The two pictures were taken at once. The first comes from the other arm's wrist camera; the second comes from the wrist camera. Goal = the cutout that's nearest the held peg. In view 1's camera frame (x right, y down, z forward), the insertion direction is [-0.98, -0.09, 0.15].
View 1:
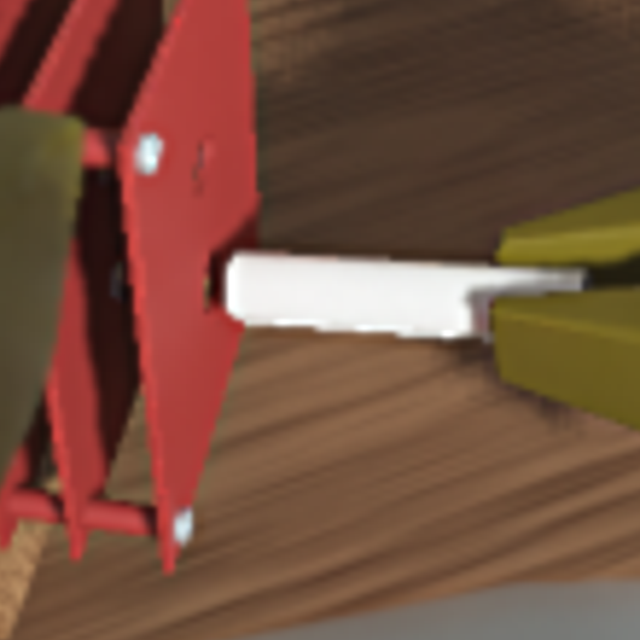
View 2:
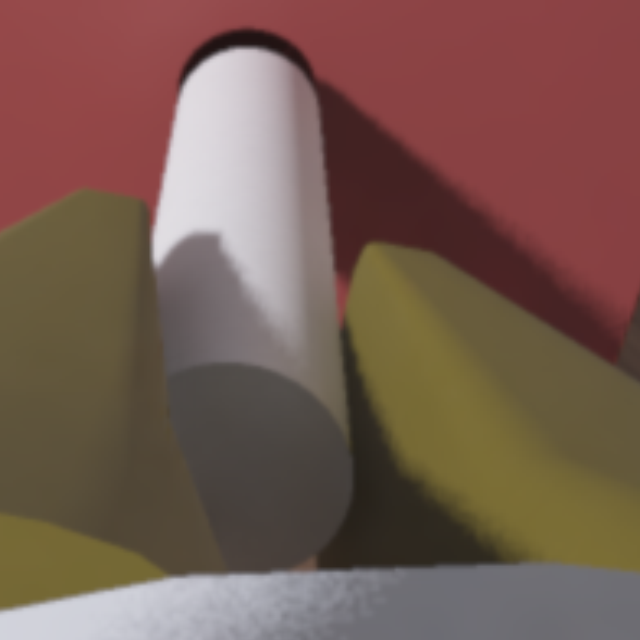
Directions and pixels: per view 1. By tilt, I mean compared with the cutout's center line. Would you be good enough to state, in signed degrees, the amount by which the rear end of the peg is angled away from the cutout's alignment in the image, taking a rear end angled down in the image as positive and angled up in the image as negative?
-3°
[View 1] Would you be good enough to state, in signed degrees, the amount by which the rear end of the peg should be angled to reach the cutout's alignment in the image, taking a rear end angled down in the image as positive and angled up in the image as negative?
+3°
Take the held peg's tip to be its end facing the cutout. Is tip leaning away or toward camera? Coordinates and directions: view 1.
away
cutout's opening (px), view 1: (211, 281)
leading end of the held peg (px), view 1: (237, 284)
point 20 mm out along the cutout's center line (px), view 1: (330, 294)
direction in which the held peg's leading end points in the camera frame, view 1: [-0.95, -0.01, 0.30]
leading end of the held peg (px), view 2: (247, 116)
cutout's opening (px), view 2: (246, 91)
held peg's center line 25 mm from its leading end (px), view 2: (242, 226)
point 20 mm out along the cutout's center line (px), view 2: (257, 213)
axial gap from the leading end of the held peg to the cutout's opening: 4.4 mm
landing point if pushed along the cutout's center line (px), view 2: (245, 92)
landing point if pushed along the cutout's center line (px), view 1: (211, 281)
